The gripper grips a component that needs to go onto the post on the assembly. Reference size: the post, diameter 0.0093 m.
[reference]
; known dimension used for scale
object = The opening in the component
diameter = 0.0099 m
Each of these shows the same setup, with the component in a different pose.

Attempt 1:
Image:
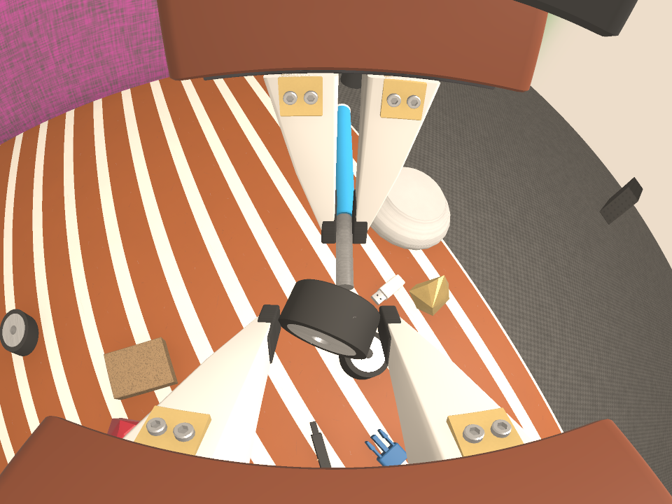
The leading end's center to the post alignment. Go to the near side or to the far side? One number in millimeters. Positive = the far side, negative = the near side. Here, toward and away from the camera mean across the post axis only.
4.4
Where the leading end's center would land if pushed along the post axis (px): (337, 284)

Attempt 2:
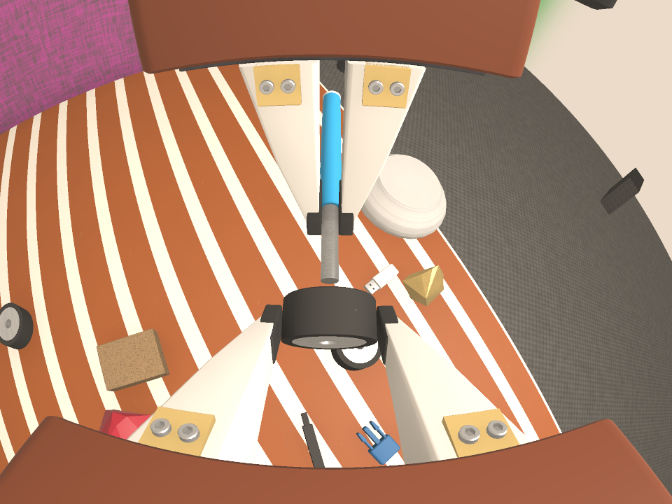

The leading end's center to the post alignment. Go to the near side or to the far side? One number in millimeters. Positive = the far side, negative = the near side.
0.0
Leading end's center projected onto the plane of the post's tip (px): (329, 281)

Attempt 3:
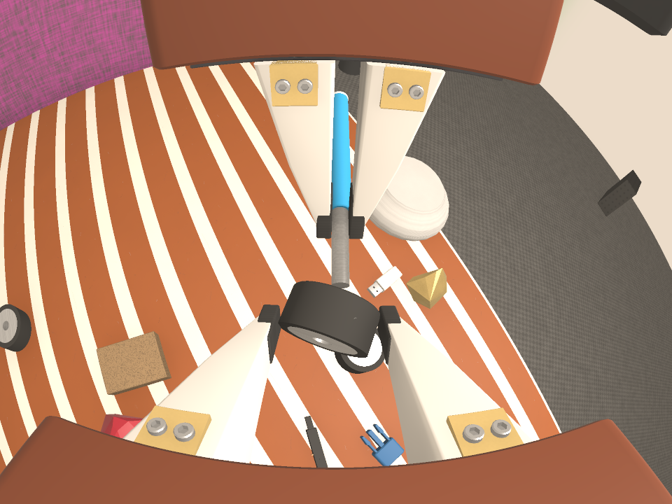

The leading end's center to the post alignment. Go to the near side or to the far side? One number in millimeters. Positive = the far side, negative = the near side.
-1.8
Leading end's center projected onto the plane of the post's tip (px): (336, 286)

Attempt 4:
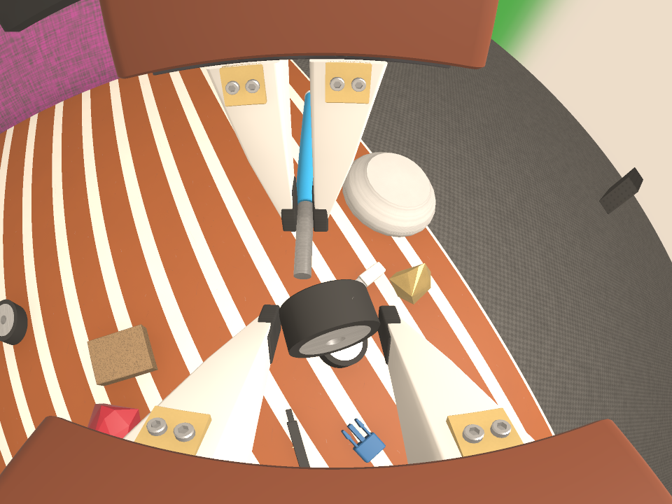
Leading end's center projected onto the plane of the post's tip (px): (323, 276)
